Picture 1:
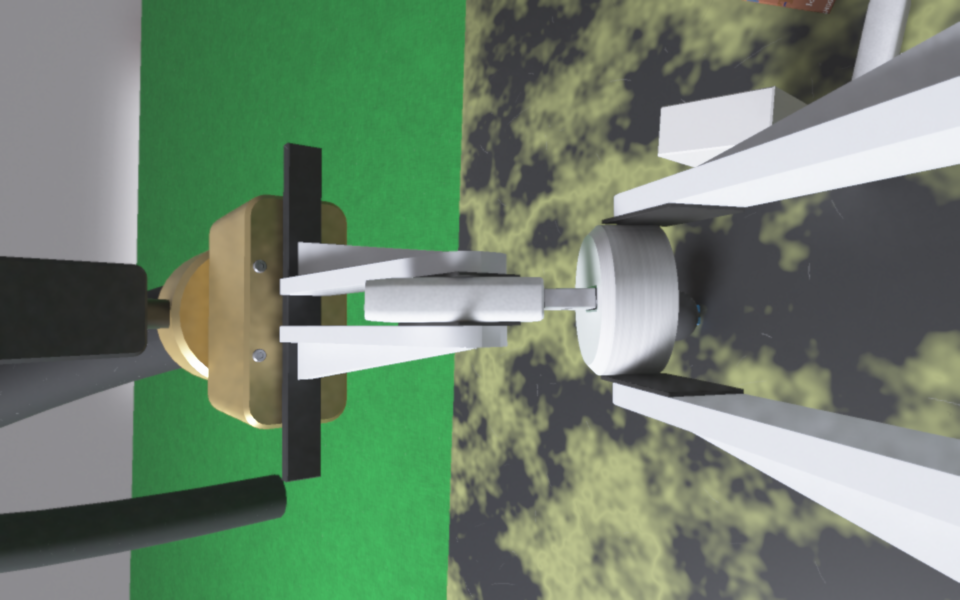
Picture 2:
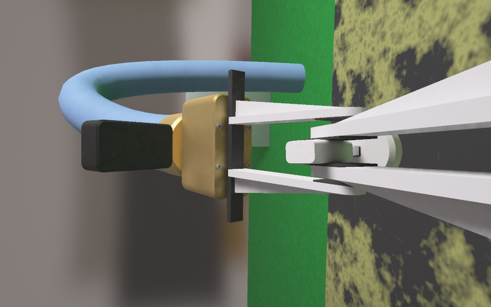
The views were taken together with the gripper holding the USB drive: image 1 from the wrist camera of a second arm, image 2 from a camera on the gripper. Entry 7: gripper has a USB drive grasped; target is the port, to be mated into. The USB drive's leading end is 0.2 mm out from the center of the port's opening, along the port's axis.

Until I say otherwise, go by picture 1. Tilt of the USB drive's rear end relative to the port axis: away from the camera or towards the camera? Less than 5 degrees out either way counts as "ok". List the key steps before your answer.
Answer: If it were straight, the USB drive would be seen about 78° from end-on
It's seen about 78° from end-on
Its rear end leans 78 - 78 = 0°
Final answer: ok
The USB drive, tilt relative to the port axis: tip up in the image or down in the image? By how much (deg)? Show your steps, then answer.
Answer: Tip at (590, 299)
50 mm back along its center line: (378, 300)
If it were straight, that would be at (378, 300)
The difference has a component of 0.0 px up in the image
At about 4.27 px/mm, that's 0.0 / 4.27 = 0.0 mm
Its rear end leans asin(0.0 / 50) = 0° that way
Final answer: 0 degrees
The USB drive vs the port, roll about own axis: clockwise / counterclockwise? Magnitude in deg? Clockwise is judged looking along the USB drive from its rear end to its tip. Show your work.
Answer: Across its tip, its midline runs from (590, 289) to (591, 308)
Matched to the port, that would run from (590, 289) to (590, 308)
So it's rolled about 1° counterclockwise
Final answer: 1 degree counterclockwise
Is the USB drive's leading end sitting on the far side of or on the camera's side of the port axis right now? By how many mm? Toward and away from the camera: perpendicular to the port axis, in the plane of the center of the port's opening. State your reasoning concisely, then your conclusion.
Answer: Picture 1: tip at (590, 299), port at (591, 299)
Picture 2: tip at (347, 151), port at (348, 151)
Let g be the gap along the axis, d the offset away from picture 1's camera, and s the offset downward in picture 1
s ≈ 0.0 mm
In picture 1 it looks 0.1 mm out along the axis: 0.98 g + 0.21 d = 0.1
In picture 2 it looks 0.2 mm out along the axis: 0.35 g - 0.94 d - 0.04 s = 0.2
Solving: g = 0.1 mm, d = -0.2 mm
Final answer: 0.2 mm to the camera's side
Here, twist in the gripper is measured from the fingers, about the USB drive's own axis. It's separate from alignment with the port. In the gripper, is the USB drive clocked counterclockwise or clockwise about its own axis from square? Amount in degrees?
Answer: 1 degree counterclockwise
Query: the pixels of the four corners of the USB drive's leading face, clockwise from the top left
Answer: (585, 291), (596, 287), (596, 307), (585, 310)
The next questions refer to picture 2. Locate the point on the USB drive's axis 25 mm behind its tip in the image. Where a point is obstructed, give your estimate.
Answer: (328, 151)
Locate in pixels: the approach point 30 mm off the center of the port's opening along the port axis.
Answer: (324, 151)
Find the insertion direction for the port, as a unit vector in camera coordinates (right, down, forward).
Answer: [0.62, -0.01, 0.78]
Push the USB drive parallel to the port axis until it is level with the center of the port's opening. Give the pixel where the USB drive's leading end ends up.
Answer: (347, 151)
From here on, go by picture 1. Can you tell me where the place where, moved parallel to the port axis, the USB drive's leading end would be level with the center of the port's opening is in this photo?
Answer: (591, 299)
